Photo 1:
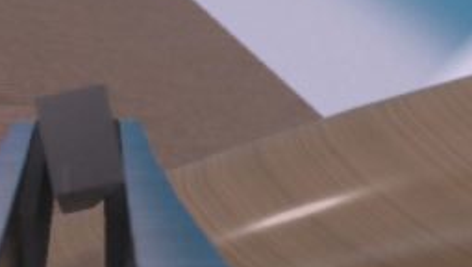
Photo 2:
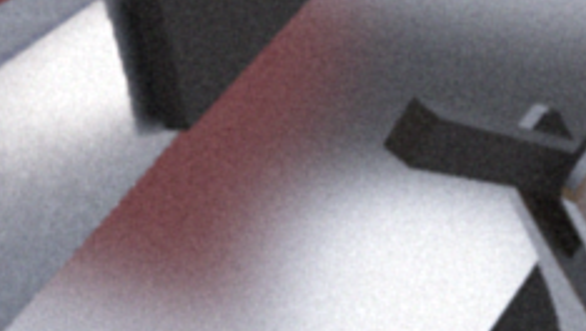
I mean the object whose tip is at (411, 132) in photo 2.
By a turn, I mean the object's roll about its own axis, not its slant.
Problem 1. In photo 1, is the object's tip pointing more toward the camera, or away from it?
Away

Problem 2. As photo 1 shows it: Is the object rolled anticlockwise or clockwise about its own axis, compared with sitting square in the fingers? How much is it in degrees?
Anticlockwise, 12°

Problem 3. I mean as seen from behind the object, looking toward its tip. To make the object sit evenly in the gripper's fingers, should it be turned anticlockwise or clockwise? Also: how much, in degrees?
Clockwise, 12°

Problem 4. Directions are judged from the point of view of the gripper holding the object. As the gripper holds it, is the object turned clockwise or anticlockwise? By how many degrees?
Anticlockwise, 12°

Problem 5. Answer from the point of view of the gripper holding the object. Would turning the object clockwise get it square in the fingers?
Yes
